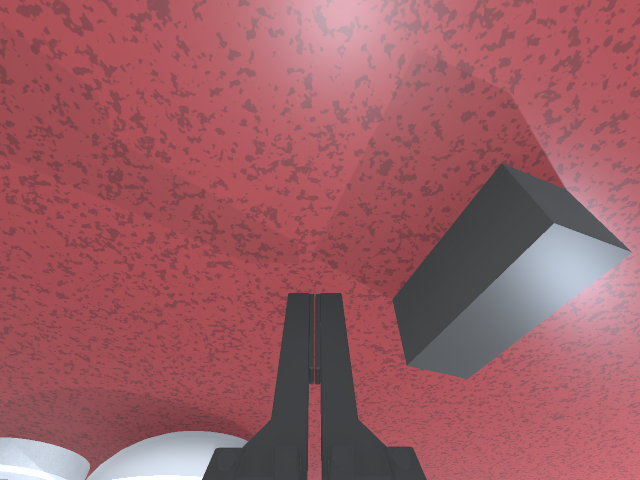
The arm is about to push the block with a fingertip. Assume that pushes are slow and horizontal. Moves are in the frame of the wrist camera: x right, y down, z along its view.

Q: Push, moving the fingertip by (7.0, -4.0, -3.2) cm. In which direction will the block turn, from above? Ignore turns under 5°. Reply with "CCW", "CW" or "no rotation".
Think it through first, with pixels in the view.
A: The push goes from (314, 302) to (549, 187).
In the view, it goes mostly right.
The center of mass is at (483, 281).
The push's line passes above the center of mass.
Pushing right, above the center of mass, turns it clockwise.
Answer: CW

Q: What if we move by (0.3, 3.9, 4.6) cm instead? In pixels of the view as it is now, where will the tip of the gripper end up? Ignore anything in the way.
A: (321, 361)
